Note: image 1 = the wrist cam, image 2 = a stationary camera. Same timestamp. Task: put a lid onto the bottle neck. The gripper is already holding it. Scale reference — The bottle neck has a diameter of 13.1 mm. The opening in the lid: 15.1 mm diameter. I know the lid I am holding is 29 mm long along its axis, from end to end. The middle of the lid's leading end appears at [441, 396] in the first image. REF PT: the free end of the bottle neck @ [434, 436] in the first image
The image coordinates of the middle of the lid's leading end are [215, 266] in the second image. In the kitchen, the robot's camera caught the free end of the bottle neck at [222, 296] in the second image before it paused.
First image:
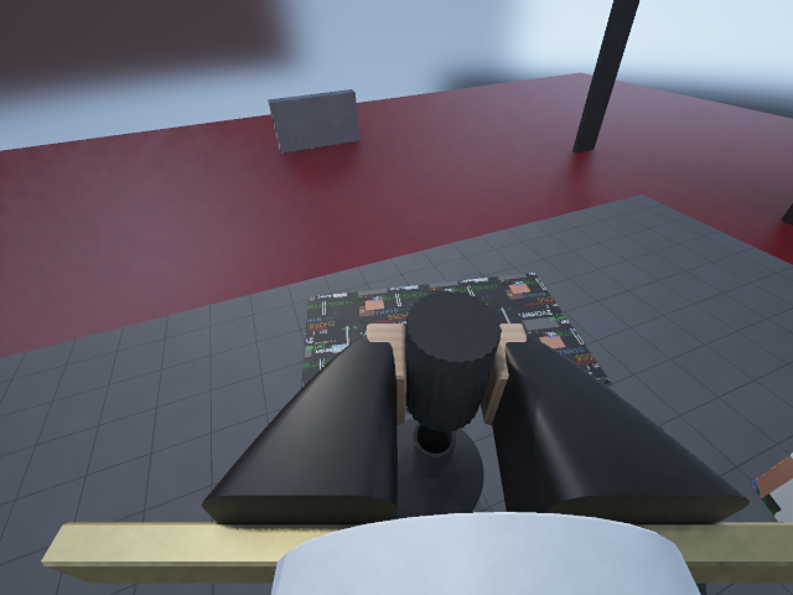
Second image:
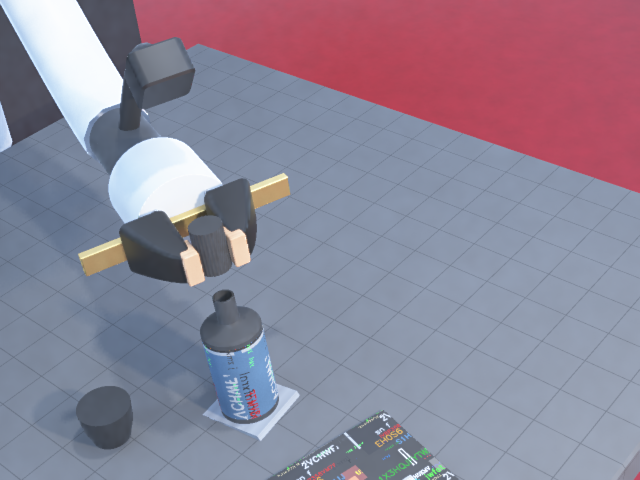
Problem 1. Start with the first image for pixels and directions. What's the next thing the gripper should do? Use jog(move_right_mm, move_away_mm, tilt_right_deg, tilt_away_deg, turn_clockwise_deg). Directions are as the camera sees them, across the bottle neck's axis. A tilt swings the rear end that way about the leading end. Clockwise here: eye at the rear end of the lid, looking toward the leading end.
jog(-0.2, -0.6, 0, 0, 0)
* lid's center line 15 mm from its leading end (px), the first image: [446, 362]
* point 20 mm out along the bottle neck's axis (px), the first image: [439, 402]
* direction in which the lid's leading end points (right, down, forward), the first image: [0.00, 0.71, 0.70]
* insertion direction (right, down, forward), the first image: [0.00, 0.71, 0.70]
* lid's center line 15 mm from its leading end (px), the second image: [210, 245]
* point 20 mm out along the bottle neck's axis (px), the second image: [216, 268]
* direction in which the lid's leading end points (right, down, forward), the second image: [0.14, 0.81, 0.57]
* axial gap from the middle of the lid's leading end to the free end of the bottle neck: 22.1 mm
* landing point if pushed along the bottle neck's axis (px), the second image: [222, 296]
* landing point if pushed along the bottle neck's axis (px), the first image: [435, 434]
